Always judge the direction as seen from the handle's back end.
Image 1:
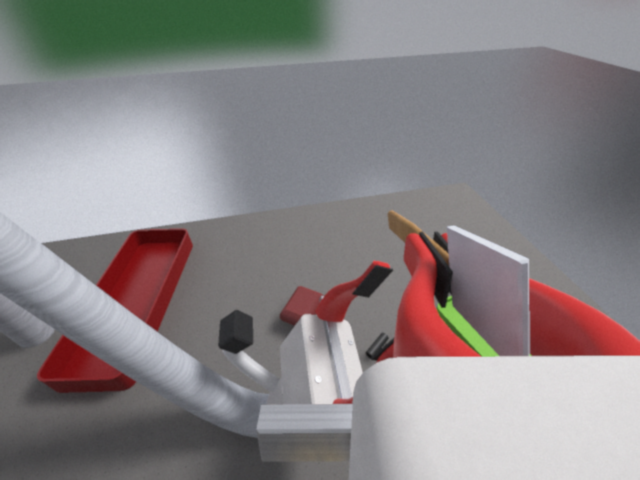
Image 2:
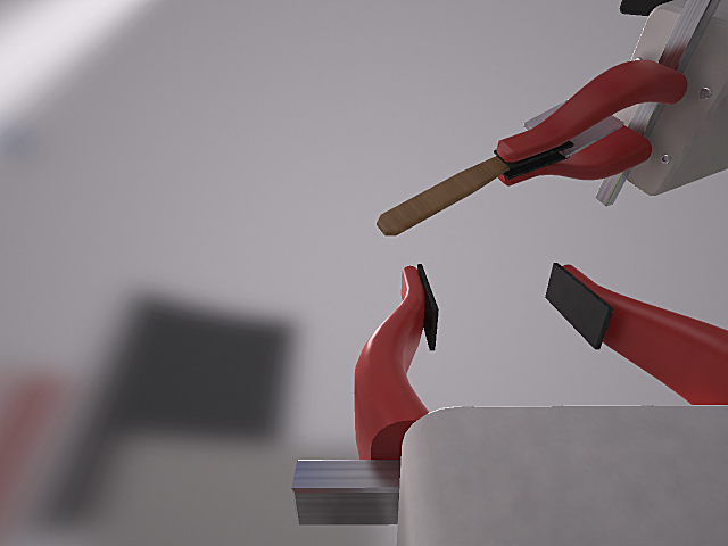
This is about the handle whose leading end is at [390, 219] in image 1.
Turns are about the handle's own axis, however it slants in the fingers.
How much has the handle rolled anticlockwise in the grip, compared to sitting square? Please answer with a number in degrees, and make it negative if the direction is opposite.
+9

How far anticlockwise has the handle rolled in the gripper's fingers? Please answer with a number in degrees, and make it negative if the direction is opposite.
+9

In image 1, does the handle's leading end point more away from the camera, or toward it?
Away
